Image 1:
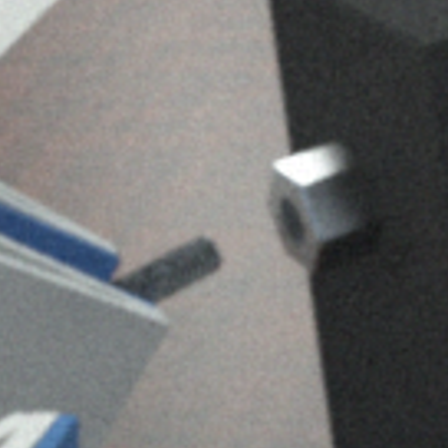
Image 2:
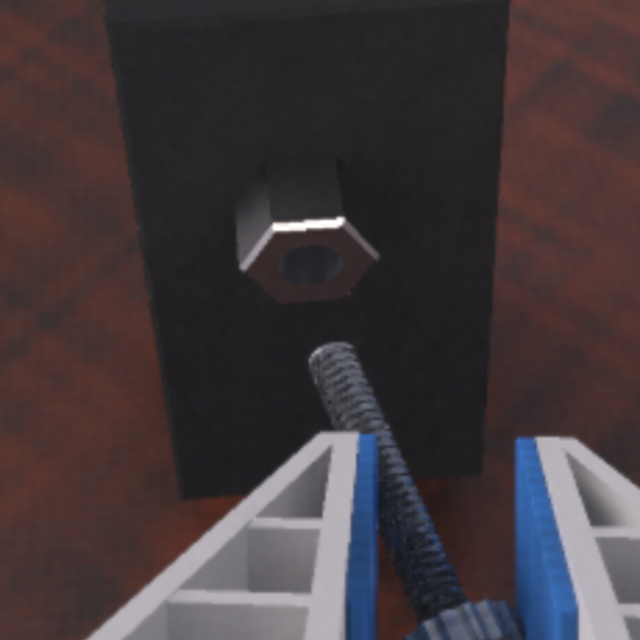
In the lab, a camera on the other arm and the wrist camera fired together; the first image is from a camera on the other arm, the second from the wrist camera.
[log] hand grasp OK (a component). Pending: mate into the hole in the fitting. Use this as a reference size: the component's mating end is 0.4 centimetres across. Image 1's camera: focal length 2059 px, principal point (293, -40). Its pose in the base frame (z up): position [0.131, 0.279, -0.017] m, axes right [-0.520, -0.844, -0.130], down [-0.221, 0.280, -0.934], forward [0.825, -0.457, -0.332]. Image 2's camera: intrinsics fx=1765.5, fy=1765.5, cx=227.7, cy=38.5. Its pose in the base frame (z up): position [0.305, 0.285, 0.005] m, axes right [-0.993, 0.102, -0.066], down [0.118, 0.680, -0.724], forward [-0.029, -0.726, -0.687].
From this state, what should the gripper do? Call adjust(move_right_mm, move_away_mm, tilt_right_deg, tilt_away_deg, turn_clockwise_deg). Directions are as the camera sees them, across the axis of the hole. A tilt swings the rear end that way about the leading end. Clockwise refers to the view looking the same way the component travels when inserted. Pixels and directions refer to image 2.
adjust(-0.8, 0.4, -14, 0, 0)
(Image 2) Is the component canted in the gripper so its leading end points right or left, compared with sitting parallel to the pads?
left
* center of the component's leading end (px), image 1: (209, 252)
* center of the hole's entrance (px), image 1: (292, 221)
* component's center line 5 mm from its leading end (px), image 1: (170, 273)
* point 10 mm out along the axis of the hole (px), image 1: (203, 254)
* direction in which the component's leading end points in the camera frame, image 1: [0.72, -0.32, 0.61]
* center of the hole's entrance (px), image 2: (310, 265)
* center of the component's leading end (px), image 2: (330, 357)
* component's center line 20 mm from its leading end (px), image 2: (426, 575)
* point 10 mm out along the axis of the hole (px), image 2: (321, 364)
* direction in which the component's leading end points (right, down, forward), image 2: [-0.30, -0.64, 0.71]
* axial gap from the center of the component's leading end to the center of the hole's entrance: 9.6 mm
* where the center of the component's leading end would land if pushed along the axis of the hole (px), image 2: (319, 261)
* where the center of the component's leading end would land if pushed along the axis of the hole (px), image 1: (295, 220)
